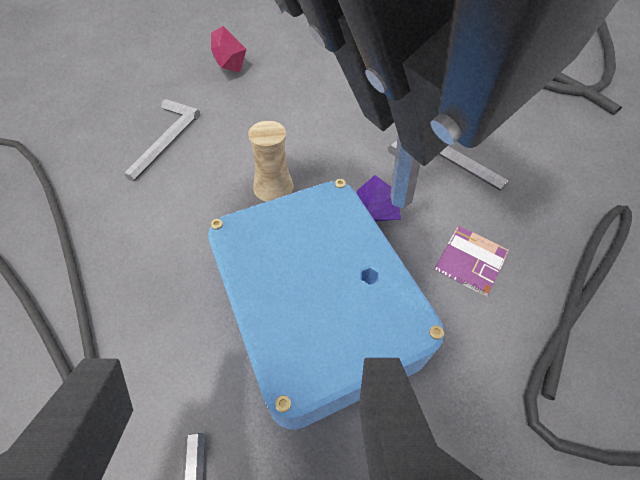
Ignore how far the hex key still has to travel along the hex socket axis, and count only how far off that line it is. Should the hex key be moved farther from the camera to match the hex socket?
No
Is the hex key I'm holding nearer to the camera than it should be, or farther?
It's farther than it should be.
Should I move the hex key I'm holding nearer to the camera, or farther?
I should move it nearer.
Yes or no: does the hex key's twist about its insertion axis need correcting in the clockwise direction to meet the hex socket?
Yes
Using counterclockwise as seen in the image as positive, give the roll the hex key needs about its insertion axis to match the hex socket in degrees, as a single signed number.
-11
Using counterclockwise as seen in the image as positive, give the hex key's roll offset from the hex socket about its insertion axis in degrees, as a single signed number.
11
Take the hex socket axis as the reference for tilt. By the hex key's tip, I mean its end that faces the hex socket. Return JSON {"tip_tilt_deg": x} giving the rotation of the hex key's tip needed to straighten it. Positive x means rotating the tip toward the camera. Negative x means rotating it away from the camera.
{"tip_tilt_deg": 7}
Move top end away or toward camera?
away
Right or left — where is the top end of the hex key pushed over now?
It is pushed over to the left.
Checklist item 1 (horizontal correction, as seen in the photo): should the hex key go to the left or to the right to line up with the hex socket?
Left
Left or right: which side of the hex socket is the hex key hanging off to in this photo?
right
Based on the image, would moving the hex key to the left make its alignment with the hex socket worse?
No
